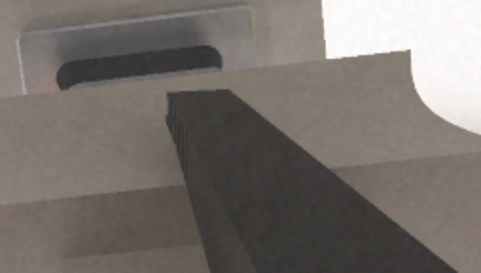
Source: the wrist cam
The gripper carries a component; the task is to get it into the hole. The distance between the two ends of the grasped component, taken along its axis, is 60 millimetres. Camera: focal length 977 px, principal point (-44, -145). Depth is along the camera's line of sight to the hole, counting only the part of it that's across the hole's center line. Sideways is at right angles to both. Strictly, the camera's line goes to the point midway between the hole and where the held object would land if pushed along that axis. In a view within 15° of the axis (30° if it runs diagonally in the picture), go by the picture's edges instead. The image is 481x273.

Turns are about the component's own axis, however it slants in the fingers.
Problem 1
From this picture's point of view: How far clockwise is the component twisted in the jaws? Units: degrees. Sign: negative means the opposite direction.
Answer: -4
